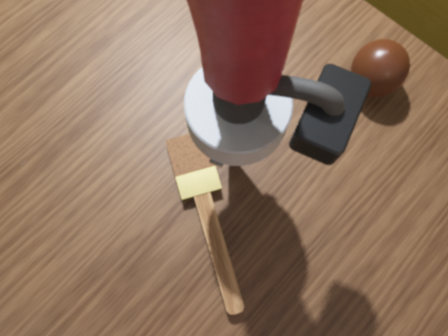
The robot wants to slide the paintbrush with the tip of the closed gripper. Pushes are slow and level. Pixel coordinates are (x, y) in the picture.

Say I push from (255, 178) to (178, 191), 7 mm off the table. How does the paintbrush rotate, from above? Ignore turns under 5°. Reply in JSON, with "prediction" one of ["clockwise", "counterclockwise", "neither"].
{"prediction": "counterclockwise"}

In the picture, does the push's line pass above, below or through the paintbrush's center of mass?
Above it

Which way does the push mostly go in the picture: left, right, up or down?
left
